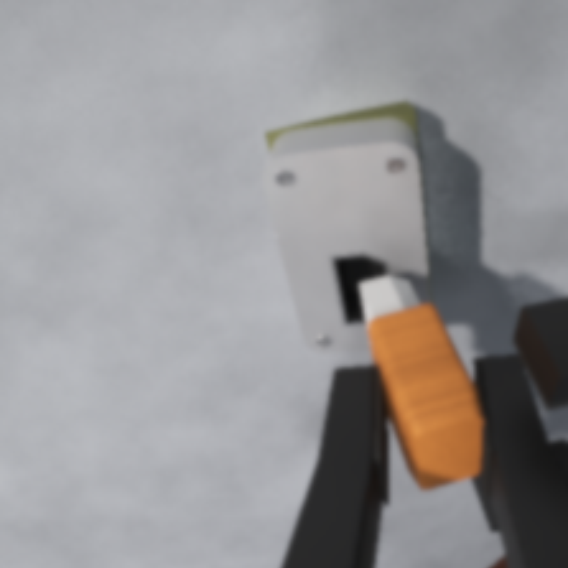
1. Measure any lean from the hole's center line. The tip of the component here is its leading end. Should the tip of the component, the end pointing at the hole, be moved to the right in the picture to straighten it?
Yes
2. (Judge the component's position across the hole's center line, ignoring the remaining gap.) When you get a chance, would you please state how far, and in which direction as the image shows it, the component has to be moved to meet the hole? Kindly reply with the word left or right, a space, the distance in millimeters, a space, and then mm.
left 6.3 mm
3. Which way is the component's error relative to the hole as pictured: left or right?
Right
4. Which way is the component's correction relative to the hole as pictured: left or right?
Left
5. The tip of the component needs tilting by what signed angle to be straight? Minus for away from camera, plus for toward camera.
-3°
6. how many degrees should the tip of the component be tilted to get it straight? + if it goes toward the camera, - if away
-3°
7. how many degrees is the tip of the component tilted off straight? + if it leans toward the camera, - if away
+3°
